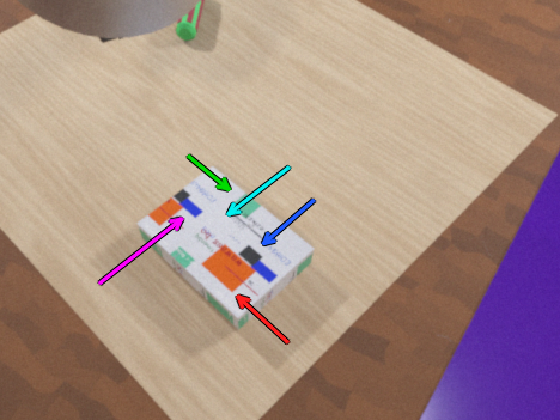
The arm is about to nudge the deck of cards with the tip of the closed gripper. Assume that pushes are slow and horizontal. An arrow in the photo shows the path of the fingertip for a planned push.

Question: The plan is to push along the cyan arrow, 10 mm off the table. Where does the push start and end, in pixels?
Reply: From (288, 167) to (228, 213)

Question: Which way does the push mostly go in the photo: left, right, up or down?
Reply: left

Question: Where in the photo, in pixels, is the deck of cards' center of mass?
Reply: (224, 243)

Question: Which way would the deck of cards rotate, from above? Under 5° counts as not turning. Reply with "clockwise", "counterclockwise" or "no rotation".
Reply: counterclockwise
